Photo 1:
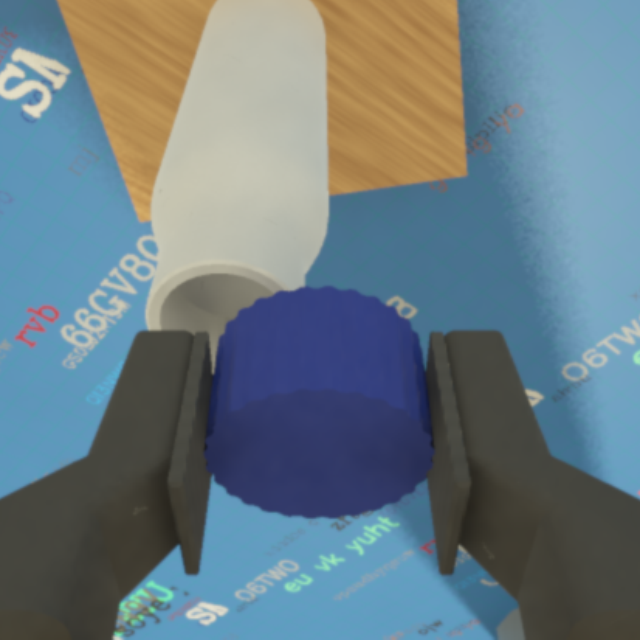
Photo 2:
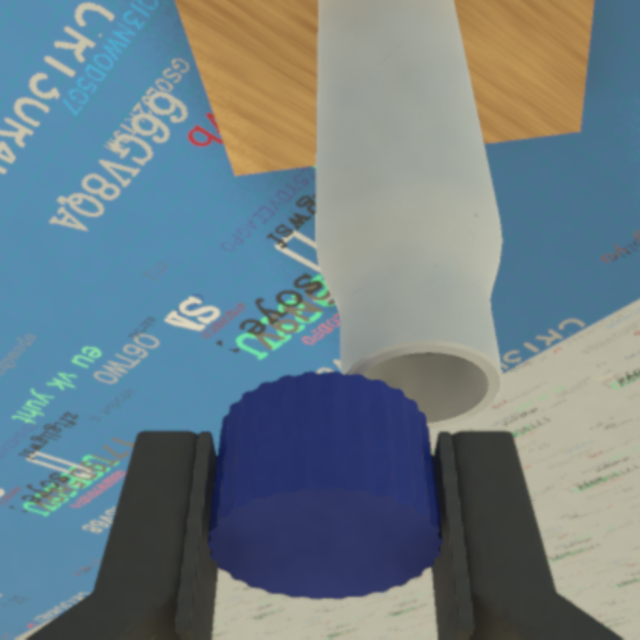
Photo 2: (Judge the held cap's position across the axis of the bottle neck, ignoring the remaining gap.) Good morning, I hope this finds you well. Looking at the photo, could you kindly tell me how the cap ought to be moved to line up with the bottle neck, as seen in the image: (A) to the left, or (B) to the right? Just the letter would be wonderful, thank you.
B
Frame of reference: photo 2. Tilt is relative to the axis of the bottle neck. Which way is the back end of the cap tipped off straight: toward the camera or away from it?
The back end is tipped toward the camera.
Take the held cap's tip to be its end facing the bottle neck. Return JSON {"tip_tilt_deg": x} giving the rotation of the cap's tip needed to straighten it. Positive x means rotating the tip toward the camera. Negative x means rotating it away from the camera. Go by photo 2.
{"tip_tilt_deg": 5}
